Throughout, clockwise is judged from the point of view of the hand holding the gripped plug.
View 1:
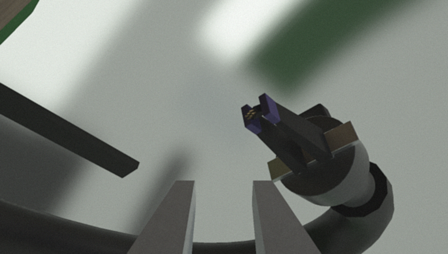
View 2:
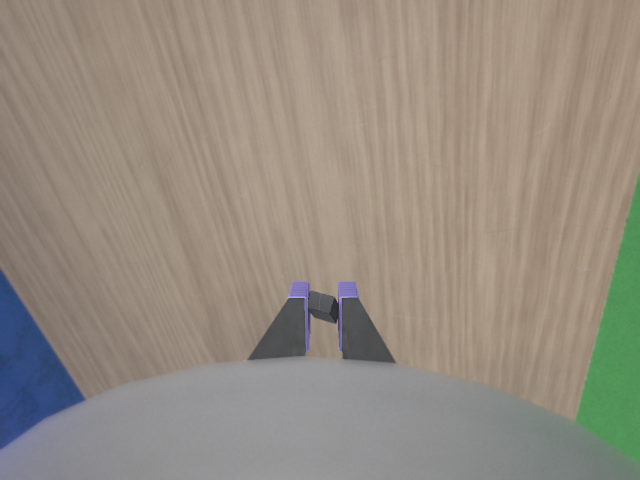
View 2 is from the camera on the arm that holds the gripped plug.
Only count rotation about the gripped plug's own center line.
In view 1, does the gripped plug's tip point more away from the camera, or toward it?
toward
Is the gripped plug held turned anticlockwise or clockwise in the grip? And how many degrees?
clockwise, 18 degrees
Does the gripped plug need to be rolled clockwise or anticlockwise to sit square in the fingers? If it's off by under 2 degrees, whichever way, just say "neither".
anticlockwise
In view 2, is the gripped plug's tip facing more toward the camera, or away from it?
away
